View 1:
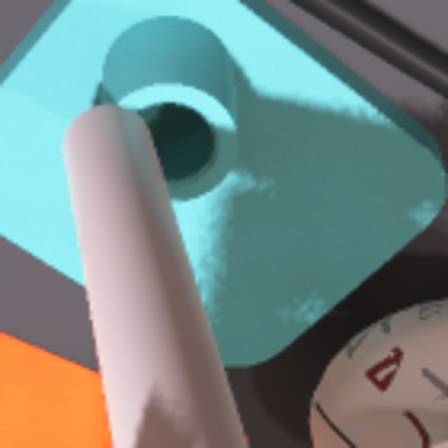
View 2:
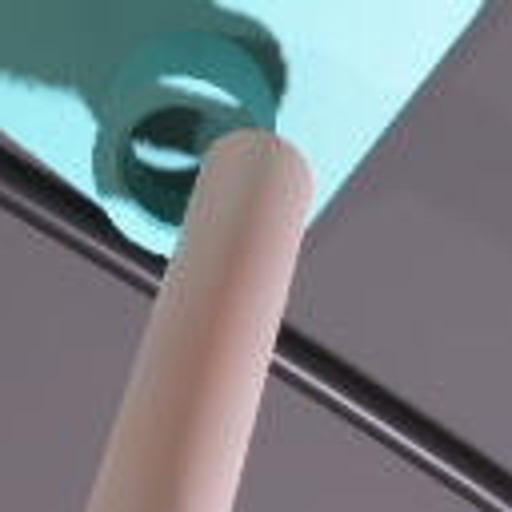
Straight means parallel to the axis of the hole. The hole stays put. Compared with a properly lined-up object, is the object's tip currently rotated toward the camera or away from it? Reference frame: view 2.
The tip is rotated 13° toward the camera.
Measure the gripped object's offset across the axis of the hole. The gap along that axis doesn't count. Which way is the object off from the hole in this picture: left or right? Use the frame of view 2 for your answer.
right
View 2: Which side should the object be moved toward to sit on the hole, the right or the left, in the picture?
left
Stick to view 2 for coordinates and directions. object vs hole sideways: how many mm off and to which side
9.3 mm, right
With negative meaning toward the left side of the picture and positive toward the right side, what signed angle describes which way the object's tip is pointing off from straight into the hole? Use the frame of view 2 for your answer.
+4°
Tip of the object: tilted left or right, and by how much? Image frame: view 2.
Right by 4°
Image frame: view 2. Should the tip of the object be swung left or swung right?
It should be swung left.
